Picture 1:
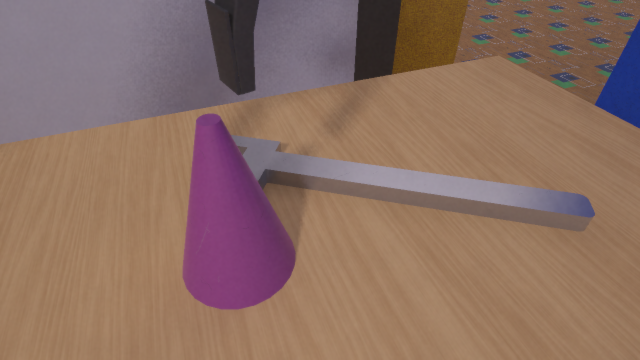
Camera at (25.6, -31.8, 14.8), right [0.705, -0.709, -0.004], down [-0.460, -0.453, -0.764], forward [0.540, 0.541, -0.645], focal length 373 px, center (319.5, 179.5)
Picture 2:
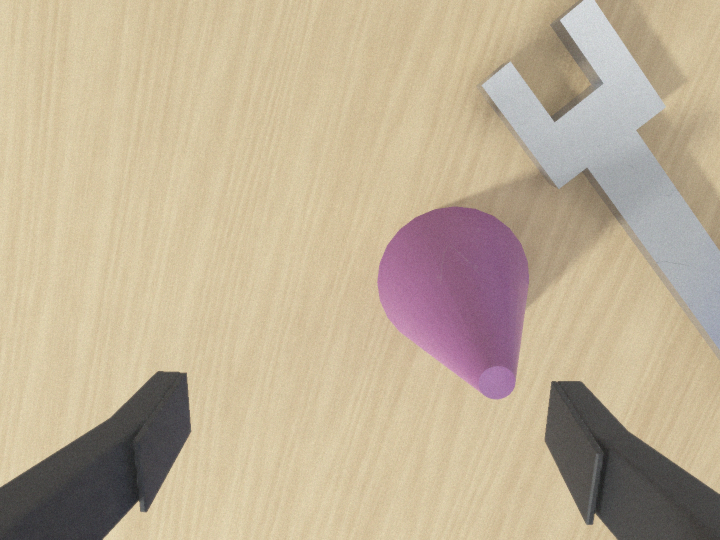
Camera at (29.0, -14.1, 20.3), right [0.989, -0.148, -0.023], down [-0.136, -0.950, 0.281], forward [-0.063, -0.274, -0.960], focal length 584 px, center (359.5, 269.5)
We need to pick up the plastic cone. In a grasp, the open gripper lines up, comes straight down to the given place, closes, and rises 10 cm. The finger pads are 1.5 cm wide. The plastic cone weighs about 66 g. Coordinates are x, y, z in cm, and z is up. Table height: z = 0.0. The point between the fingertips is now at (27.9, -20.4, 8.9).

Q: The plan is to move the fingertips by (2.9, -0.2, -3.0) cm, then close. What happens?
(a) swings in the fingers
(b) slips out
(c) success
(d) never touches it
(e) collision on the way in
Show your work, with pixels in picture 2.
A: Open fingertips: (329, 338) and (624, 345)
Their height above the table: 5.9 cm
Way in: clear.
The fingers overlap it by 2.0 cm from their tips.
Width at the pads: 2.0 cm
Once gripped, the pads press on it about 15° from head-on.
Weight: about 66 g
Center of mass: (462, 302), 0.2 cm horizontally from the middle of where it's gripped
The pads can hold that.
Answer: c

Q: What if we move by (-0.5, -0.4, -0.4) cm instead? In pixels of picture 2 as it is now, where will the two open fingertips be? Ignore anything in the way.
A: (180, 410) and (522, 418)

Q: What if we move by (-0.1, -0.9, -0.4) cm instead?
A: (201, 427) and (541, 435)

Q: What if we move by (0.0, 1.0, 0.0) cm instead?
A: (178, 360) and (544, 369)

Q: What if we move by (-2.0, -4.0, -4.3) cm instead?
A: (198, 455) and (450, 462)

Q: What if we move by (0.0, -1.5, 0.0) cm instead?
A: (205, 462) and (551, 471)

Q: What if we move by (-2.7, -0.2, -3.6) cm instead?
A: (135, 358) and (412, 364)

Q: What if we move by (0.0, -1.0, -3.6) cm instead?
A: (234, 369) and (511, 375)

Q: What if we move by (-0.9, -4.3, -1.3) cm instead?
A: (209, 528) and (508, 537)
